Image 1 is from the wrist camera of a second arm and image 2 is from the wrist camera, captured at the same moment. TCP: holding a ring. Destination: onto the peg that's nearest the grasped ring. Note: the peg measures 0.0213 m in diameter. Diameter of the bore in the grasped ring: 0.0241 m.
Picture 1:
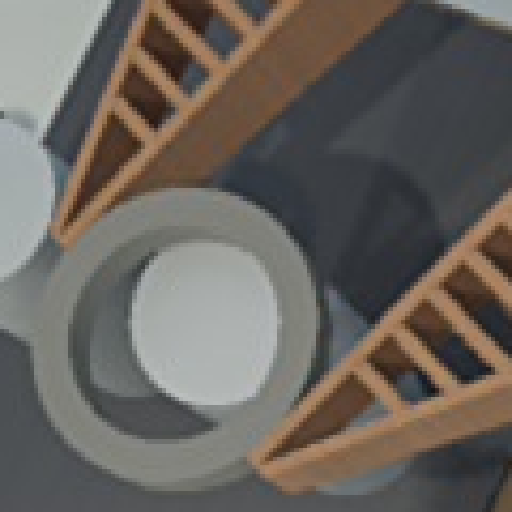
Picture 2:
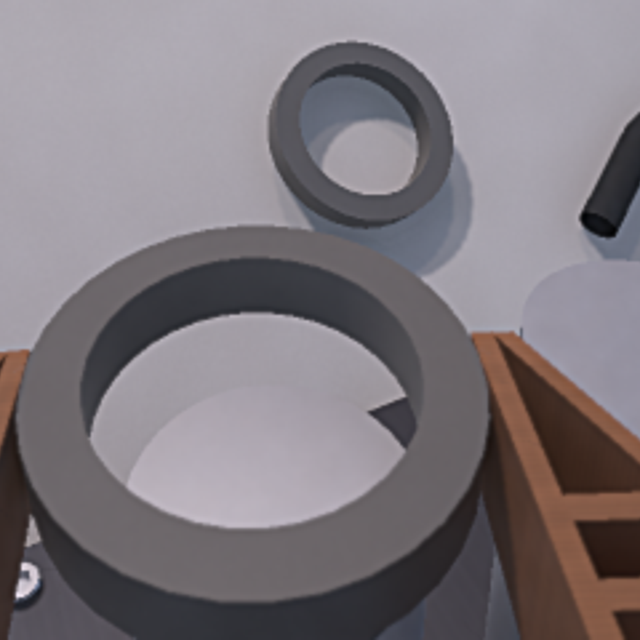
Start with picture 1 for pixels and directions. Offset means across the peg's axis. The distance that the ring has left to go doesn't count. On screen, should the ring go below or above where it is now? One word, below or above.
above

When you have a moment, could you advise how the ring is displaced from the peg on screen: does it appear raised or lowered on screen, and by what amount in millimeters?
Lowered, 4.1 mm

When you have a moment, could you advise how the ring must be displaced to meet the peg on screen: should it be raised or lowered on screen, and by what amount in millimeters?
Raised, 4.1 mm

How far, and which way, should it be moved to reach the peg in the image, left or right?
2.9 mm right

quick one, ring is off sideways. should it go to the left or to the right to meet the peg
to the right
